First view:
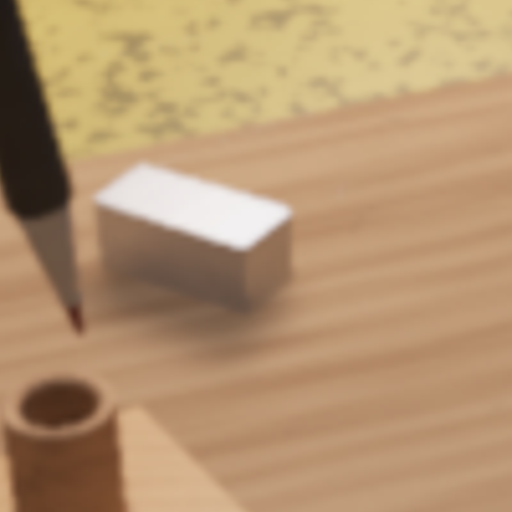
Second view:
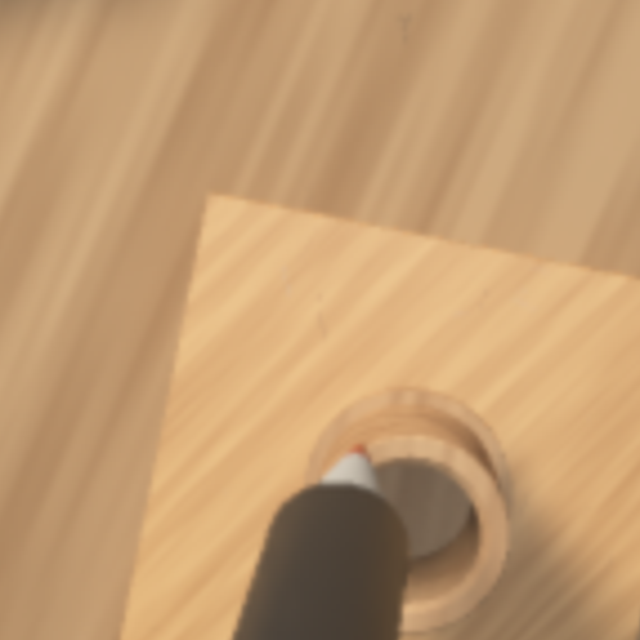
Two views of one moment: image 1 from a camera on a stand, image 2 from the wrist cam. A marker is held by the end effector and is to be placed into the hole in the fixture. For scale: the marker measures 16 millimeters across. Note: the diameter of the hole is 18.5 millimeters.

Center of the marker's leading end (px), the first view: [81, 334]
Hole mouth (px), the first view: [58, 402]
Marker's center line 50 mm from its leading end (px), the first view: [24, 150]
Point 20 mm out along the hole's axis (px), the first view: [50, 327]
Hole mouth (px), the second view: [409, 535]
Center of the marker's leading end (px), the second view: [360, 450]
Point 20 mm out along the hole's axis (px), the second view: [411, 565]
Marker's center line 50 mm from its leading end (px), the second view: [327, 592]
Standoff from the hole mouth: 9.5 mm
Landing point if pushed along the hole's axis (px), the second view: [361, 439]
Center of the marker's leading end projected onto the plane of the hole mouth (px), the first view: [84, 369]
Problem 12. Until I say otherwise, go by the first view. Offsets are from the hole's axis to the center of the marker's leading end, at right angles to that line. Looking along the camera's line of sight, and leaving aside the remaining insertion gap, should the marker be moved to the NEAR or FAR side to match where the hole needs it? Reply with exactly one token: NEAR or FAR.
NEAR
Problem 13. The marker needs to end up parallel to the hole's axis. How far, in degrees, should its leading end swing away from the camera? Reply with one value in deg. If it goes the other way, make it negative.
-2
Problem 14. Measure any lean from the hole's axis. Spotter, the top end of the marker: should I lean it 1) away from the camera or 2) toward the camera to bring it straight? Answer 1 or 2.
1
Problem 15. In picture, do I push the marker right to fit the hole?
No
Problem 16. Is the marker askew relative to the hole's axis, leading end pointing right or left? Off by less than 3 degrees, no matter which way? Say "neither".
Right
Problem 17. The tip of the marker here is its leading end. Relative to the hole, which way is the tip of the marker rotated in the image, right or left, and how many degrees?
Right, 9 degrees
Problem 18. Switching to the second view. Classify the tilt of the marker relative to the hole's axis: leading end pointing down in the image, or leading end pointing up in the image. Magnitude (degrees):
Up, 9 degrees
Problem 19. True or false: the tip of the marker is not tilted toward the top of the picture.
False
